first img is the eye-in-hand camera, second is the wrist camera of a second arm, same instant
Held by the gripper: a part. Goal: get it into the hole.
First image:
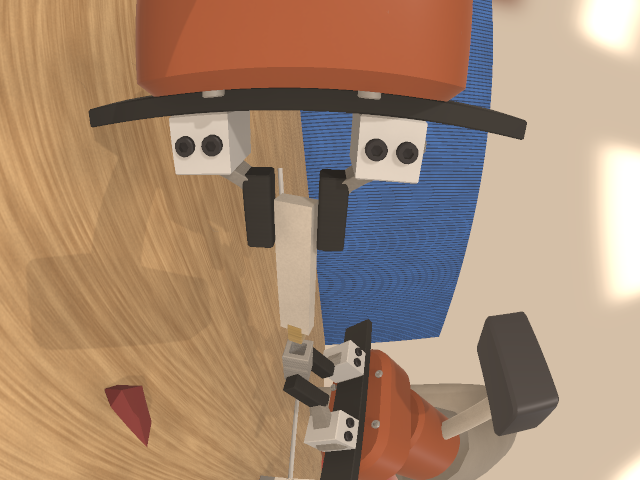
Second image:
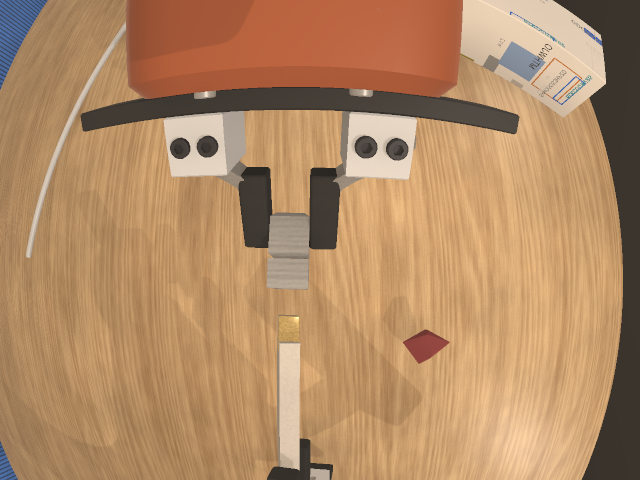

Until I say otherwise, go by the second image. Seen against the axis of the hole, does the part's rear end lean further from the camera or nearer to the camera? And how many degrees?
0 deg

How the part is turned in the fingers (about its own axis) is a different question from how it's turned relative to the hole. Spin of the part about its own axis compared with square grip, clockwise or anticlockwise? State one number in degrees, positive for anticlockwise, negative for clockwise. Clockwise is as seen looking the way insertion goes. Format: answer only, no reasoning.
-19

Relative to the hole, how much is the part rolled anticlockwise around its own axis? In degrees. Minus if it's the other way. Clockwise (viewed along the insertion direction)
-10

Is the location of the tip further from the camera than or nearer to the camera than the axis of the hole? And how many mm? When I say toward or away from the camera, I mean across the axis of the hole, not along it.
further, 0.1 mm
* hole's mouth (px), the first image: (298, 348)
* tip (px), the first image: (297, 337)
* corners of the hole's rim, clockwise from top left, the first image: (292, 340), (307, 343), (304, 355), (288, 352)
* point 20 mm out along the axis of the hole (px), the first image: (297, 320)
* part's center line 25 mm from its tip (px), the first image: (296, 298)
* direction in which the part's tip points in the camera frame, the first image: [-0.04, 0.86, 0.51]
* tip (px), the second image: (288, 315)
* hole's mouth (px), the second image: (288, 288)
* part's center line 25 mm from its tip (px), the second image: (287, 389)
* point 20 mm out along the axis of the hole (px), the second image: (287, 350)
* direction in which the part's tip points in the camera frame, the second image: [0.02, -0.98, 0.21]
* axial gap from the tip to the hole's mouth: 8.6 mm
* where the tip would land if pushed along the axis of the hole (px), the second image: (289, 288)
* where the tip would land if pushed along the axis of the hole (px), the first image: (297, 348)
